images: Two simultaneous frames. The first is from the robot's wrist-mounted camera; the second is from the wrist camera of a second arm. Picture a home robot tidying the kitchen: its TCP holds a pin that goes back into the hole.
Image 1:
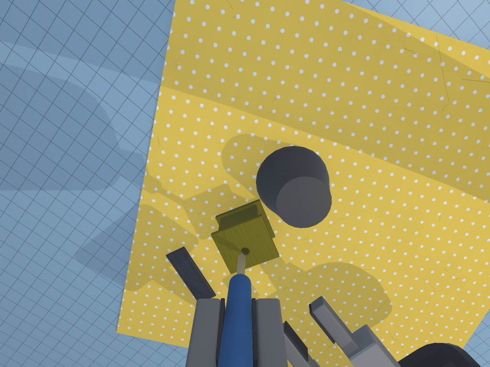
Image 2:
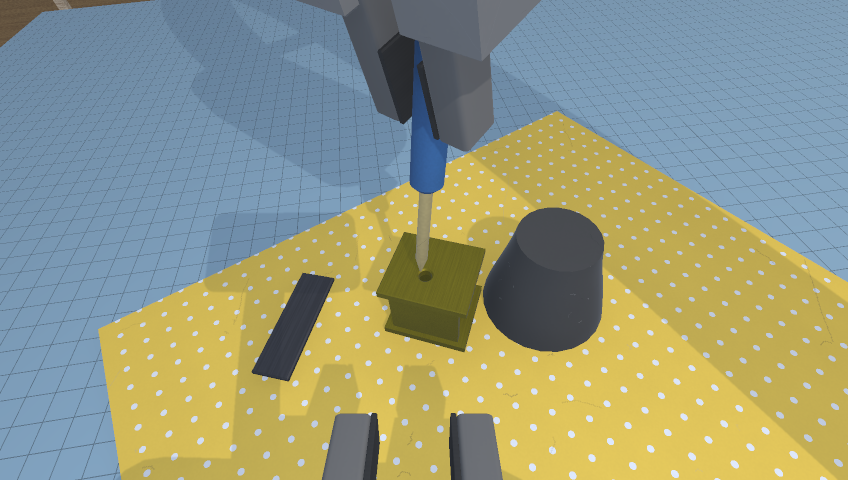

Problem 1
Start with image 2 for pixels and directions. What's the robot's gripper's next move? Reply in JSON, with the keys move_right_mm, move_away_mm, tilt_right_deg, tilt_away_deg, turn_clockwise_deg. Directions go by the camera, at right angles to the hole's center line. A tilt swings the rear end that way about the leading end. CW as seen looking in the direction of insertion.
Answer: {"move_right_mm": 1.6, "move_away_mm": -1.2, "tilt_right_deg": -6, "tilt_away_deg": -7, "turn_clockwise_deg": 0}
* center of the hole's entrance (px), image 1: [245, 251]
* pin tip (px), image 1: [241, 253]
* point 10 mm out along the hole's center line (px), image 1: [245, 260]
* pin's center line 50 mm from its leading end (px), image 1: [239, 293]
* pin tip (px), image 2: [420, 270]
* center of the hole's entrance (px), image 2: [425, 275]
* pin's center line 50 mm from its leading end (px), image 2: [428, 157]
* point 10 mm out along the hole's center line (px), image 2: [424, 259]
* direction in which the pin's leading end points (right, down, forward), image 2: [-0.05, 0.75, 0.66]
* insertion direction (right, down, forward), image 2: [0.05, 0.65, 0.76]
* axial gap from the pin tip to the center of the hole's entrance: 1.4 mm
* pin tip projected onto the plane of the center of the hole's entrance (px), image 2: [420, 272]
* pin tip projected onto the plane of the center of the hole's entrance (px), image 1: [241, 252]

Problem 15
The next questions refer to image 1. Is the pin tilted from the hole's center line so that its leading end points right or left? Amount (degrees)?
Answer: right, 1 degree
